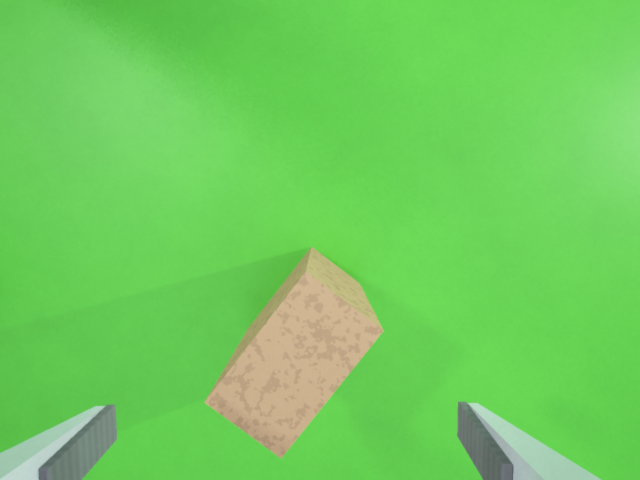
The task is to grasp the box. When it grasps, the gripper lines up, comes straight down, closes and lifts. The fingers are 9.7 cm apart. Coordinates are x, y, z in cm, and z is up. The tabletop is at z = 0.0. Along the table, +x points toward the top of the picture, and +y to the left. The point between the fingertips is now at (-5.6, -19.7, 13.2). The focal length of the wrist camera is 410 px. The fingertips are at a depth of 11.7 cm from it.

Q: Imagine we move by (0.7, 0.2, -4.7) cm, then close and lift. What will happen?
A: It's held firmly, and lifts cleanly.

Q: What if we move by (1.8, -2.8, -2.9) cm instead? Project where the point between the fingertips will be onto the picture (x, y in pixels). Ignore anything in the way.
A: (371, 327)

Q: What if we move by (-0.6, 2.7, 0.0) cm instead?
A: (194, 439)

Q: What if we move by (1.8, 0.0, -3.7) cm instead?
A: (294, 320)

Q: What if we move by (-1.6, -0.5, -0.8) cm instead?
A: (304, 455)

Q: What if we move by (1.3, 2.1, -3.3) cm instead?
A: (236, 337)

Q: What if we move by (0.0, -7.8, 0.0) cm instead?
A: (559, 420)

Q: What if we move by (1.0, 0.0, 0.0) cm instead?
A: (286, 386)

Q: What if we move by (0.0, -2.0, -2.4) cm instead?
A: (351, 383)
